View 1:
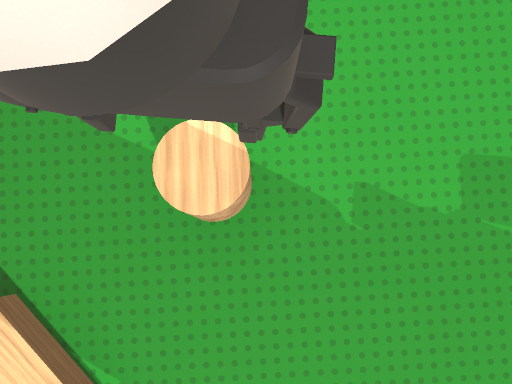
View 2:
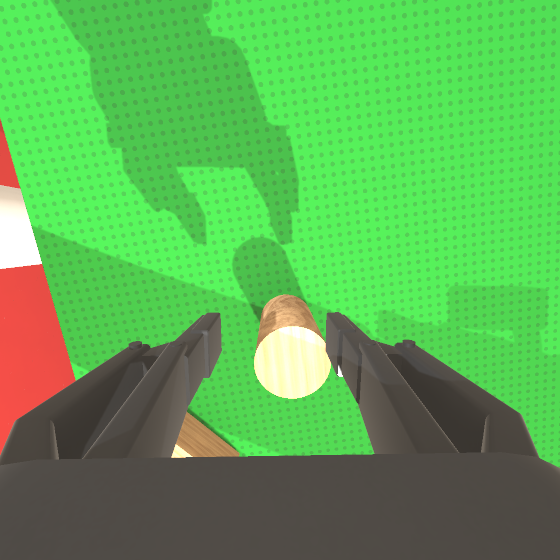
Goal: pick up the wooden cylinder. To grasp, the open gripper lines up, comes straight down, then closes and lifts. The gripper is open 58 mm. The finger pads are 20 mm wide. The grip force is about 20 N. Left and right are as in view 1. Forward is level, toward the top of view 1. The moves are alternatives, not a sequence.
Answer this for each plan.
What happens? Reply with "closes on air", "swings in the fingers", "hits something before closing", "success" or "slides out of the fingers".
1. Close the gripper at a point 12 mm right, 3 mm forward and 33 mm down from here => slides out of the fingers
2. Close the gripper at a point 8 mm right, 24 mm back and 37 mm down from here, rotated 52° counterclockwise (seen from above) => success
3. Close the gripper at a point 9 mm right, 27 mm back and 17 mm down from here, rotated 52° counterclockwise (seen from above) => success
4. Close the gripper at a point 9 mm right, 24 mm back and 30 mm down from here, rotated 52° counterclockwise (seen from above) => success
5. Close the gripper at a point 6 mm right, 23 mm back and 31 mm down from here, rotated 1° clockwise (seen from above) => success
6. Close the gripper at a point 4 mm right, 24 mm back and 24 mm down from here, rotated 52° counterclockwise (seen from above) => success
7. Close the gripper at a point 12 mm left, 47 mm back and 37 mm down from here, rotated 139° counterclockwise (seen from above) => slides out of the fingers
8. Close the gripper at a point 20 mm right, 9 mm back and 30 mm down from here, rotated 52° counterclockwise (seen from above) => hits something before closing
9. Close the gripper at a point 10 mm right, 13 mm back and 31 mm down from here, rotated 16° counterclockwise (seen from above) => success
